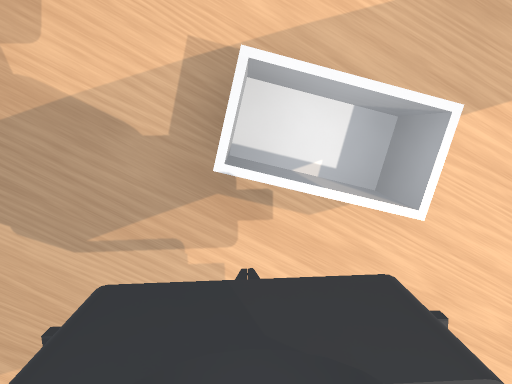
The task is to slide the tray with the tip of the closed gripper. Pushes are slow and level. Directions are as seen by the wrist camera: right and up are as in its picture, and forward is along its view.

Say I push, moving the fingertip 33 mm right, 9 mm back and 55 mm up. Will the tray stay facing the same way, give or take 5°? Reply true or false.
true

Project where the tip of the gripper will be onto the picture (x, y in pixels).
(320, 159)

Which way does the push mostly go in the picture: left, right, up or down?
up

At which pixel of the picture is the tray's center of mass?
(321, 136)

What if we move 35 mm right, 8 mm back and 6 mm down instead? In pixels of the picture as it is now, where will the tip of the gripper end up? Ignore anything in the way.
(324, 296)

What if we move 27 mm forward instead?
(248, 264)

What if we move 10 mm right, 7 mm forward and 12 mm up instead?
(267, 249)

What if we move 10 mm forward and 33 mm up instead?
(248, 207)
